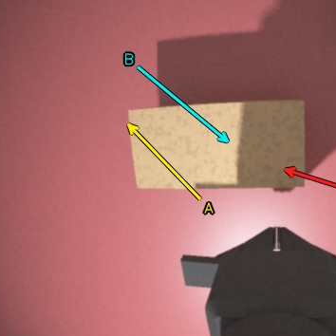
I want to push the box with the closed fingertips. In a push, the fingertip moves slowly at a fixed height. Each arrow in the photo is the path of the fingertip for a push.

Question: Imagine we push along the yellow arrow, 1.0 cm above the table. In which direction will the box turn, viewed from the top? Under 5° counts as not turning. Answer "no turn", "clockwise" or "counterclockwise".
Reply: clockwise
